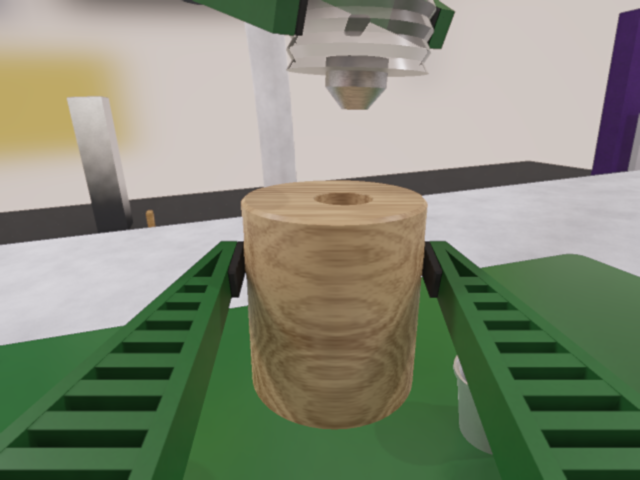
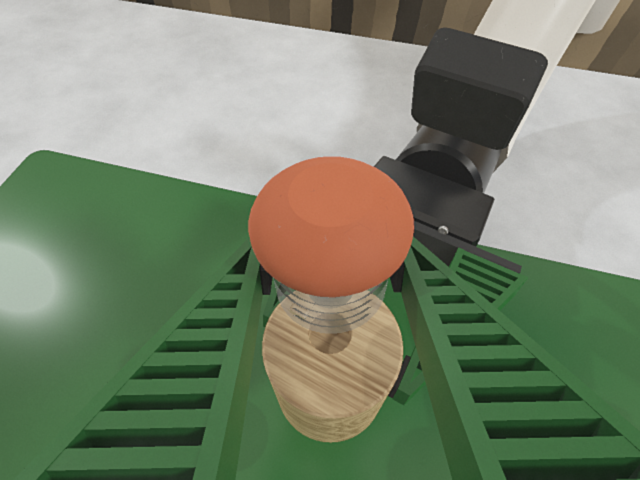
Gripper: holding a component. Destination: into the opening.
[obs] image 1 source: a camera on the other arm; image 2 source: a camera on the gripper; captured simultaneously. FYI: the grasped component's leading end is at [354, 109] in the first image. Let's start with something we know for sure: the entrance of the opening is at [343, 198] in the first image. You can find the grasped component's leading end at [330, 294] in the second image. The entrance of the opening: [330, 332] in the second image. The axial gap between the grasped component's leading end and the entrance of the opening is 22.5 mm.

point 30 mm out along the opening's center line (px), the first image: [345, 77]
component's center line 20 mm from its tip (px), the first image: [359, 16]
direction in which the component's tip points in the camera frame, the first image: [-0.03, 0.94, 0.33]
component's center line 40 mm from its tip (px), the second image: [330, 215]
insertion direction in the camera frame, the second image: [0.00, 0.56, 0.83]
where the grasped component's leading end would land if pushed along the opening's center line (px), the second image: [329, 321]
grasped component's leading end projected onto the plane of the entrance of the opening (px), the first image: [352, 201]
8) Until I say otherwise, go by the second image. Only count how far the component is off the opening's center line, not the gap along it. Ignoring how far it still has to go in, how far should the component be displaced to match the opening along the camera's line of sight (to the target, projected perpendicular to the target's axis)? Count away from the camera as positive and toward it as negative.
-4.0 mm
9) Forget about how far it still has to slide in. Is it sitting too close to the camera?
No
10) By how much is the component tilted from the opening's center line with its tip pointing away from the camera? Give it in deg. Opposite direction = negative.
-1
